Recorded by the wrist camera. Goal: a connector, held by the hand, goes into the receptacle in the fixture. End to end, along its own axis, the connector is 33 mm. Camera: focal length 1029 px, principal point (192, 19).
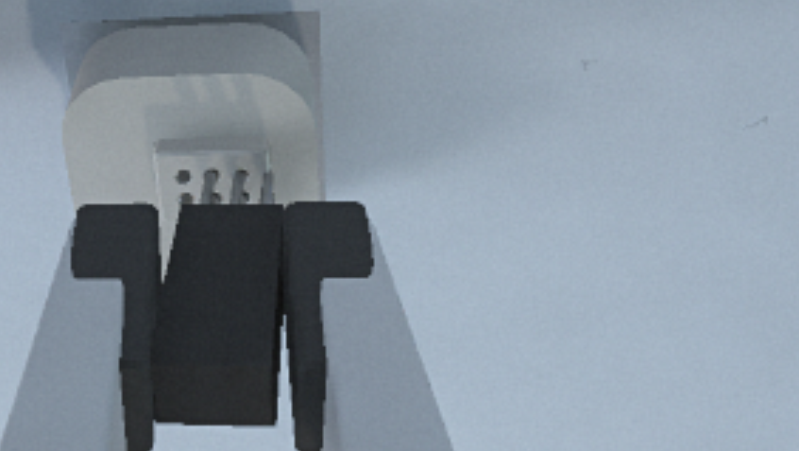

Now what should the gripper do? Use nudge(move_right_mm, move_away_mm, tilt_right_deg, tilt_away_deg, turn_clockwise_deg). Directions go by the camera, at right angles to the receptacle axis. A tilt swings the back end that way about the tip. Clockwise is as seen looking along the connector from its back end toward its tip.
nudge(-3.2, 1.2, 3, 3, 0)
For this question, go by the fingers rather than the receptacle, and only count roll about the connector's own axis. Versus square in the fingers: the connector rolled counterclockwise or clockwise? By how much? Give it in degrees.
4° counterclockwise
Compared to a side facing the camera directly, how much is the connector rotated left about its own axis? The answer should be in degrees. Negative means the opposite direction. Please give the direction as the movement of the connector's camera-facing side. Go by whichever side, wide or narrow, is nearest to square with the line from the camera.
10
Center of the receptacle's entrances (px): (213, 187)
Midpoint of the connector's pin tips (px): (240, 188)
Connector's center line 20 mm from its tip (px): (225, 298)
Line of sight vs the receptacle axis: 38°
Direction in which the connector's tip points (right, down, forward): [0.12, -0.43, 0.90]
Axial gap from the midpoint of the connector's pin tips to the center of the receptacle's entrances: 1 mm
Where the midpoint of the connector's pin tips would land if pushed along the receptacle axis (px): (240, 181)
